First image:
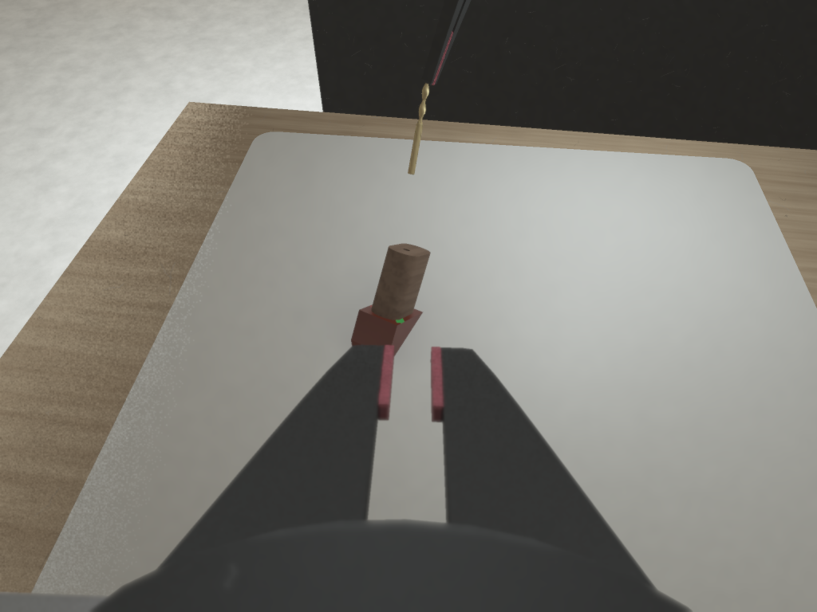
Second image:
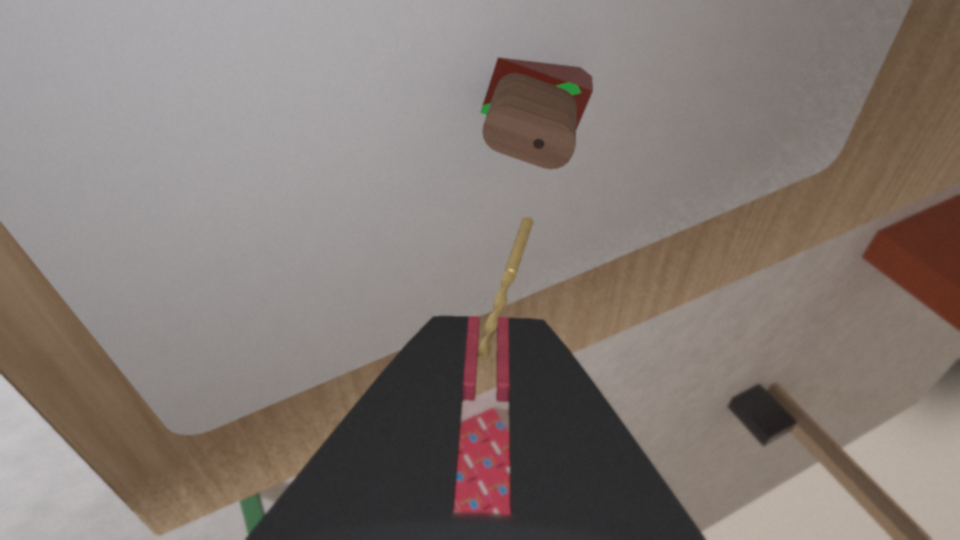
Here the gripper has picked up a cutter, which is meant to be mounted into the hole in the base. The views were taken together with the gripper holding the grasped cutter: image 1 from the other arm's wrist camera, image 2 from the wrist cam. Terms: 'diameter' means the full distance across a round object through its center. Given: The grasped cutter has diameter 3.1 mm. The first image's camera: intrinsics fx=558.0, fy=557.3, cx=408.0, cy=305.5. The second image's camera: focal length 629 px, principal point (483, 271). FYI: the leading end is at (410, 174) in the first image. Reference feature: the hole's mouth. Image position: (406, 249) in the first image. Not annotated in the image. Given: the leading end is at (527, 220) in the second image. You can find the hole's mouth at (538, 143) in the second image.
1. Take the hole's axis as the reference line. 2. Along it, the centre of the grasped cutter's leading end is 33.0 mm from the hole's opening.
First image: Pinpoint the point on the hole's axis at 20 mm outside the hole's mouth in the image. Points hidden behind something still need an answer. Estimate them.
(418, 207)
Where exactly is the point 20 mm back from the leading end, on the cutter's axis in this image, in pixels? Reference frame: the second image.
(511, 269)
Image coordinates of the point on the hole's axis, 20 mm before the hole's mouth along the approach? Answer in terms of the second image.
(534, 173)
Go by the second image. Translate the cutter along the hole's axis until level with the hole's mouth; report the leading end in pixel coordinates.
(535, 166)
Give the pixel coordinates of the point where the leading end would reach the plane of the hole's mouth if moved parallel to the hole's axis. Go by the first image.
(391, 245)
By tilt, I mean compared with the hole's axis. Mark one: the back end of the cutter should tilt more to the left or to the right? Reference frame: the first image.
right
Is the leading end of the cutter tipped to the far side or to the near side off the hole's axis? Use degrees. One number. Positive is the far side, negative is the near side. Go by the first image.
-7
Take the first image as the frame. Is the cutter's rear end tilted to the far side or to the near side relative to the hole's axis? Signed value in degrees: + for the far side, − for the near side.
7
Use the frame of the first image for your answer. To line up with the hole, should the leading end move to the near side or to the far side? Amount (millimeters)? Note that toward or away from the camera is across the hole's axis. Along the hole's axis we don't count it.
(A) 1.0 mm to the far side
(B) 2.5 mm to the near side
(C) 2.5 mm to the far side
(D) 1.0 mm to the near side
D
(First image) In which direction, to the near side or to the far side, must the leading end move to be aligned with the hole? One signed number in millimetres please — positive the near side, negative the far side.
1.0
